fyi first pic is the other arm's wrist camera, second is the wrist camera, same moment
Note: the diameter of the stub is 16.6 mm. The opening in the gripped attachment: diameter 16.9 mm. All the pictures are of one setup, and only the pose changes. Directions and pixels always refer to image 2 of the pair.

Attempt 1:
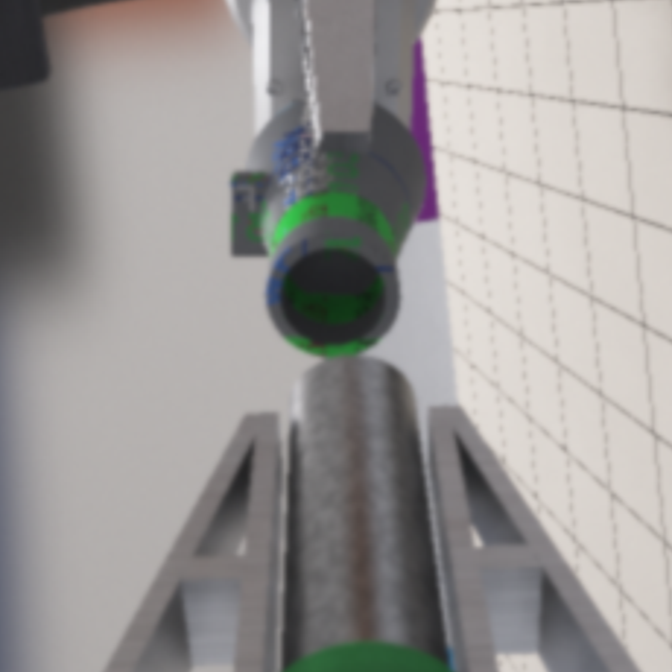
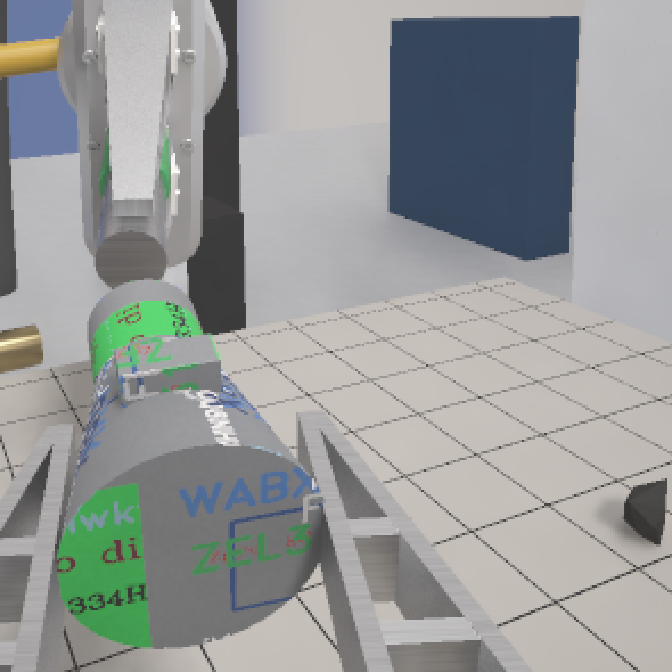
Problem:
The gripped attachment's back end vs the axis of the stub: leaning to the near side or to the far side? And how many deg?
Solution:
0.5° to the far side

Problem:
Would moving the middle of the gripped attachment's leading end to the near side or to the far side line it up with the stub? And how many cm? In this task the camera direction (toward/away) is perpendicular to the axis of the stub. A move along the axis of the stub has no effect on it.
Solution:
0.25 cm to the far side

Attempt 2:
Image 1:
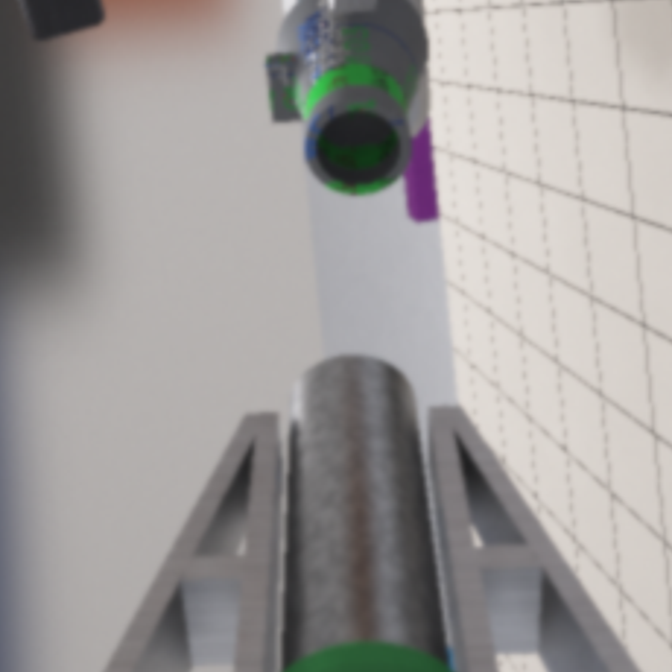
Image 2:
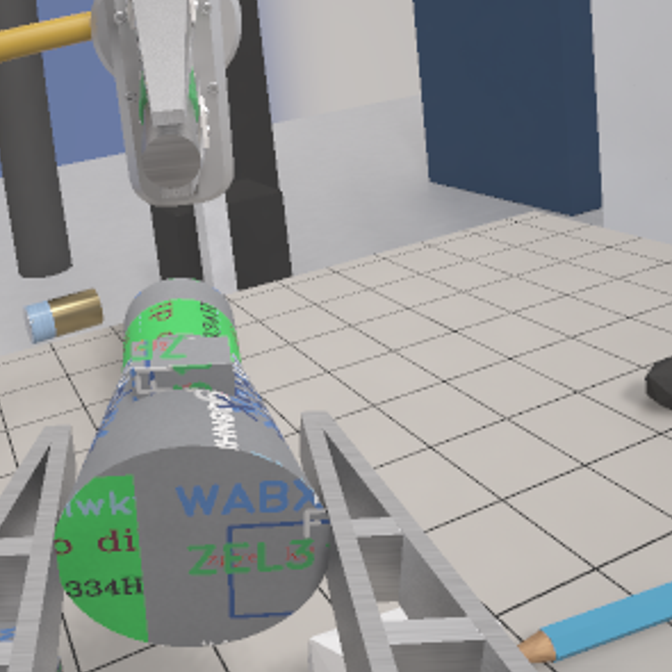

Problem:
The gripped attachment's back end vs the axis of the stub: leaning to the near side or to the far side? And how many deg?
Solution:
0.7° to the far side

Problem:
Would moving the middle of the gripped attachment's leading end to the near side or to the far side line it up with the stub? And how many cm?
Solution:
0.34 cm to the near side
